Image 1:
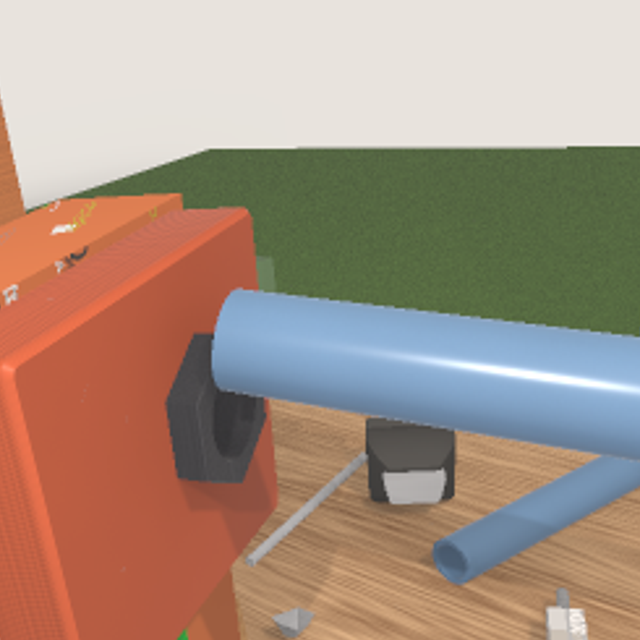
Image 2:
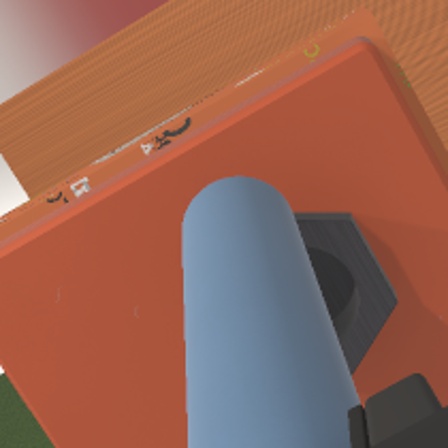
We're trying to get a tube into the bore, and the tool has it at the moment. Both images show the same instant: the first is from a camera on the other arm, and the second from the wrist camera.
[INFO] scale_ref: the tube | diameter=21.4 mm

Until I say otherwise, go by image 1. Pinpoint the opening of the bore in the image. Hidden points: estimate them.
(235, 412)
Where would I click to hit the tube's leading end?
(231, 340)
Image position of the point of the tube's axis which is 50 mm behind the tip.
(479, 376)
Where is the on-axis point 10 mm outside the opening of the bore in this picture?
(276, 415)
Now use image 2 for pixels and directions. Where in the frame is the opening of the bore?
(301, 302)
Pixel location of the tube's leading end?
(239, 231)
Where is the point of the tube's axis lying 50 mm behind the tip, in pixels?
(258, 332)
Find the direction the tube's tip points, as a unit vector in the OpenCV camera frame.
[-0.11, -0.31, 0.94]
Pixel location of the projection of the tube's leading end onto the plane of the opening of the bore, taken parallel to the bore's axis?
(240, 228)
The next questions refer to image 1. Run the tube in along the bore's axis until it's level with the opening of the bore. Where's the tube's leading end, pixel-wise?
(220, 339)
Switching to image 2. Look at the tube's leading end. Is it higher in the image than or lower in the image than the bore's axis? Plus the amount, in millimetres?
Higher, 15 mm
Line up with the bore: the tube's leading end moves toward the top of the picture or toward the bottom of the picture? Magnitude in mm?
Down, 15 mm
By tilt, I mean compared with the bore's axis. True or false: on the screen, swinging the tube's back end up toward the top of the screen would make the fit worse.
False
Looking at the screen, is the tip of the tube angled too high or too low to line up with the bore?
Too high
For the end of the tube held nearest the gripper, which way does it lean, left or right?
right
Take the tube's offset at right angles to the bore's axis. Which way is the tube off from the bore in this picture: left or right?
left
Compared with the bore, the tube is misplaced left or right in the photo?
Left
